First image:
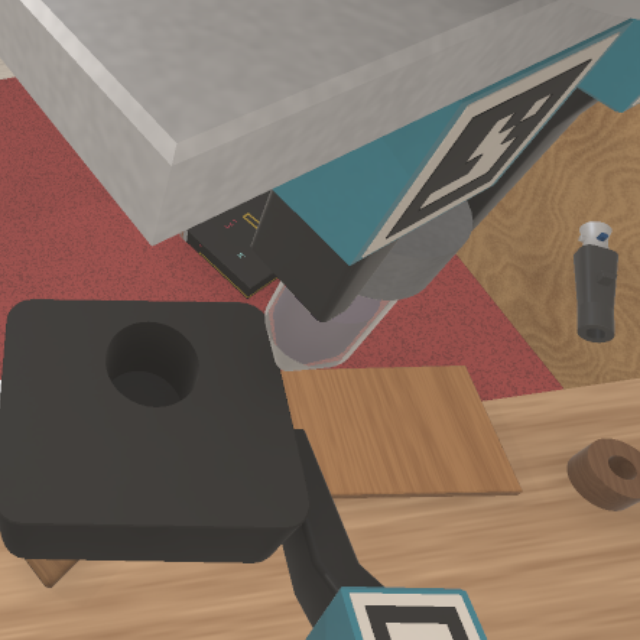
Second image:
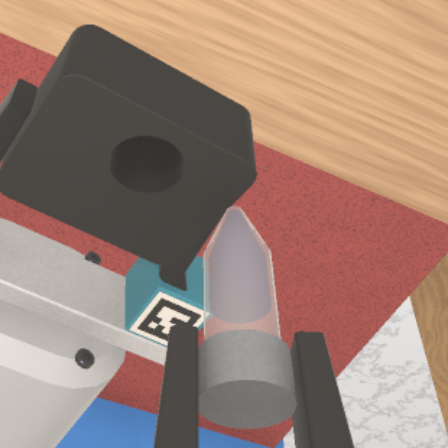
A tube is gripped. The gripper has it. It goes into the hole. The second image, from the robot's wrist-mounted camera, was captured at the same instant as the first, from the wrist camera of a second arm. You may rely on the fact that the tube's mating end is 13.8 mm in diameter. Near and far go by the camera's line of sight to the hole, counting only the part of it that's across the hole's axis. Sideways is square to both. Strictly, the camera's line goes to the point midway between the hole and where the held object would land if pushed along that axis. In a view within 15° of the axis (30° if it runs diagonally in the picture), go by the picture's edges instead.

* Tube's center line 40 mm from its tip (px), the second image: [245, 388]
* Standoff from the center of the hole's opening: 0.9 mm
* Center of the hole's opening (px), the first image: [152, 362]
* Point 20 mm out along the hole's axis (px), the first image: [167, 297]
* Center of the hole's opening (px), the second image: [146, 165]
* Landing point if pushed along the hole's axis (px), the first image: [283, 364]
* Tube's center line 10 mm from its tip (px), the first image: [304, 333]
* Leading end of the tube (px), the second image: [234, 211]

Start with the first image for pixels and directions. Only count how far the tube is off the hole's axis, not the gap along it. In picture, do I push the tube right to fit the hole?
No
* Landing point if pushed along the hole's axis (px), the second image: [234, 208]
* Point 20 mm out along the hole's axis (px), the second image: [139, 236]

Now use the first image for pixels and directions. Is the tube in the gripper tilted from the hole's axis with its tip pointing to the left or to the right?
Left

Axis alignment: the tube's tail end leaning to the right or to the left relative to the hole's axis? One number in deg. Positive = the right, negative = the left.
+2.6
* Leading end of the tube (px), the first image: [285, 361]
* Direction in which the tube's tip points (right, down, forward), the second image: [0.05, -0.62, 0.78]
